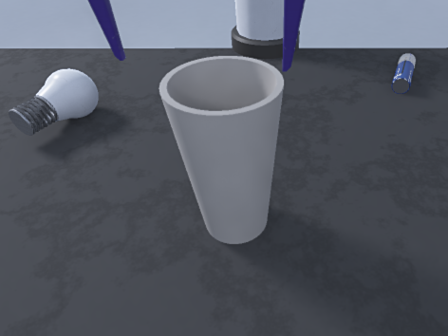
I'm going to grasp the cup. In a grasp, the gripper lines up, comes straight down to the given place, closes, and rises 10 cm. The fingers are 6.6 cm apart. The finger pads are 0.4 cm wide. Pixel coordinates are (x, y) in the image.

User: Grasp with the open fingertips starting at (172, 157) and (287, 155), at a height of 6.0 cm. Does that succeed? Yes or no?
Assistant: Yes
